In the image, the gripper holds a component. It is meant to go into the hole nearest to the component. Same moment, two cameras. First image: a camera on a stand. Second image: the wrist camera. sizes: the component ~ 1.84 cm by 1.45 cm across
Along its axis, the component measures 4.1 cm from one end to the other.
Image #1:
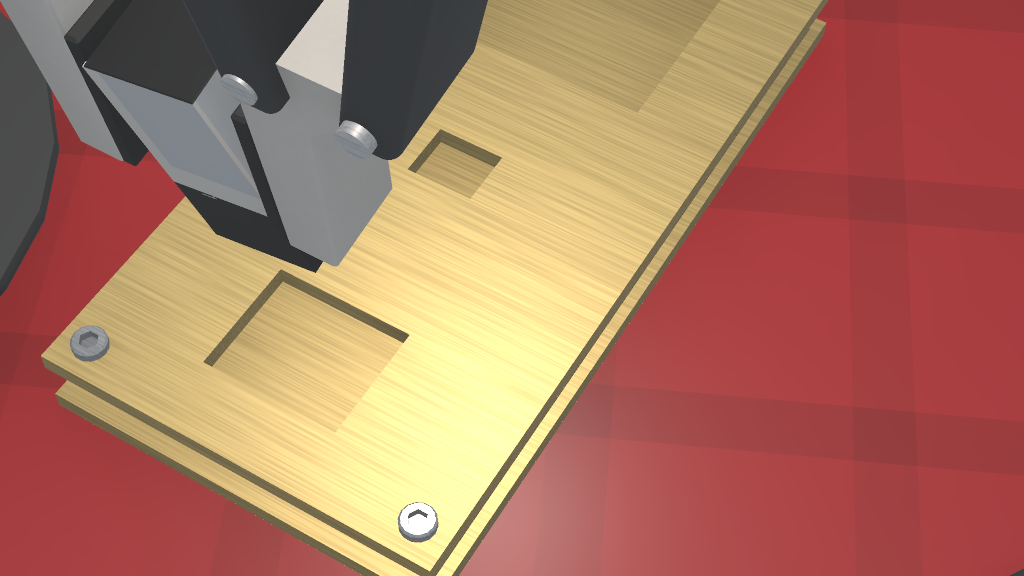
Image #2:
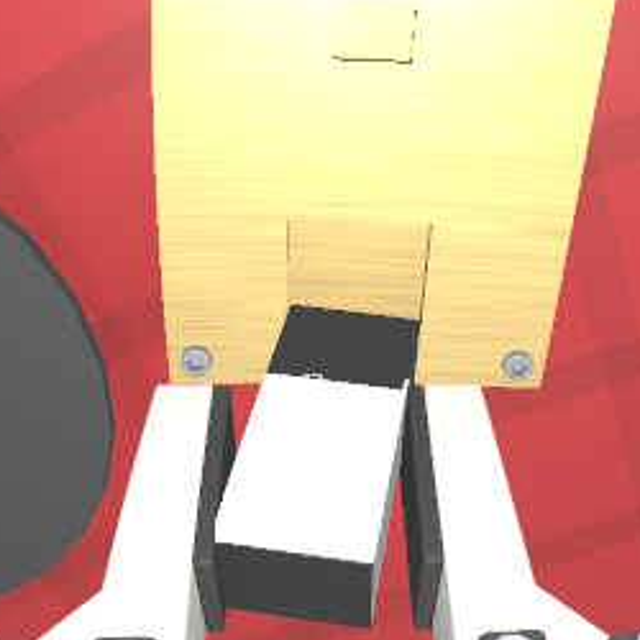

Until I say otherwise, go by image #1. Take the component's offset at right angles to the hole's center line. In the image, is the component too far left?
No
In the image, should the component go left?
Yes
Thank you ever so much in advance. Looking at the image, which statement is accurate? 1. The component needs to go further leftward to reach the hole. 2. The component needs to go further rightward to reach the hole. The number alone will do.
1
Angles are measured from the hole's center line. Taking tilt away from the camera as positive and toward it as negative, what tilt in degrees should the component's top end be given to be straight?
+2°
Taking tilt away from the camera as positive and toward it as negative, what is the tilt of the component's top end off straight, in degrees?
-2°
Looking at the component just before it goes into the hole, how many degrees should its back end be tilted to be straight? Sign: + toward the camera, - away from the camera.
-2°
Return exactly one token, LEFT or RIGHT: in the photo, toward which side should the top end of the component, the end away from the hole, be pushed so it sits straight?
RIGHT
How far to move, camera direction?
2.8 mm toward the camera.
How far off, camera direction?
2.8 mm too far from the camera.
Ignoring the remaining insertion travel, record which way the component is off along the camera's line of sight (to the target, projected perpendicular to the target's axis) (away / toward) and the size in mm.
Away, 2.8 mm
